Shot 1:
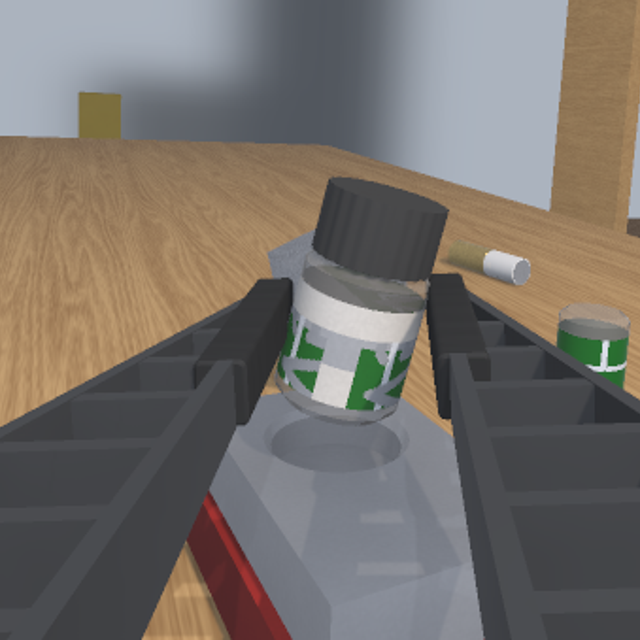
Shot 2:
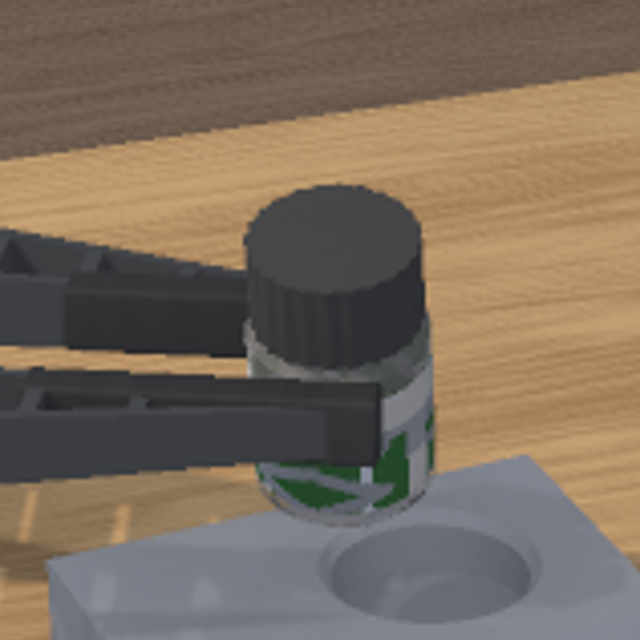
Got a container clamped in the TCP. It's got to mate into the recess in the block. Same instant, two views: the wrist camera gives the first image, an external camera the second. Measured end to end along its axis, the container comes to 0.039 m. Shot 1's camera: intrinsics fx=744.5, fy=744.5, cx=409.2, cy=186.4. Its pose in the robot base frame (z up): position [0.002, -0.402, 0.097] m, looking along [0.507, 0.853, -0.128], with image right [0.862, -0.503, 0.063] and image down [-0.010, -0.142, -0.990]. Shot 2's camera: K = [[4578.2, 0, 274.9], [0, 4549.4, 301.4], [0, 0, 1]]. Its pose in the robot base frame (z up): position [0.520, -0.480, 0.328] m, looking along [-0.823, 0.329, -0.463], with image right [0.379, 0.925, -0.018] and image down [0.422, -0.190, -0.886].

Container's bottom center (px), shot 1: (334, 399)
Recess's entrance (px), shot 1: (337, 435)
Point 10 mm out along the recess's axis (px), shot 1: (339, 387)
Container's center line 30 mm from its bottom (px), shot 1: (376, 242)
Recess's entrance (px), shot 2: (430, 565)
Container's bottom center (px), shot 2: (346, 478)
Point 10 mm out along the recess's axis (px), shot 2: (429, 497)
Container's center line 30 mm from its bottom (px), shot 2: (336, 294)
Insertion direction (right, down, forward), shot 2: [0.02, 0.89, 0.46]
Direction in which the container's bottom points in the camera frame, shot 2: [0.05, 0.78, 0.63]
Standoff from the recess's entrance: 12.0 mm
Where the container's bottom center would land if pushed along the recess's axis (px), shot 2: (347, 559)
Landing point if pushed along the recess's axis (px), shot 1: (330, 462)
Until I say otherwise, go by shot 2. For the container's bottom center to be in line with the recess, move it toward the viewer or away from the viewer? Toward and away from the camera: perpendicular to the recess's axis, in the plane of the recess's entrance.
Toward
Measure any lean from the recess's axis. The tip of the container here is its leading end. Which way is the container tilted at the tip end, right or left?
Right
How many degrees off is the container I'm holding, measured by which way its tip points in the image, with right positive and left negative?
1.8°
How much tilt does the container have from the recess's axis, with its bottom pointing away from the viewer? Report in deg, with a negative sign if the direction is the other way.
11.4
